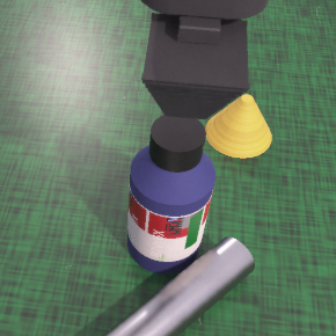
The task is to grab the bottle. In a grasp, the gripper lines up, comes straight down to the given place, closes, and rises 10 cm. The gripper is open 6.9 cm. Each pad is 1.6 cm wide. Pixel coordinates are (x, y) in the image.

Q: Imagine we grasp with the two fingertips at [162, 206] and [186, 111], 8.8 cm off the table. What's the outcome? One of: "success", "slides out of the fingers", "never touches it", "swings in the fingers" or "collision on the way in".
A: success
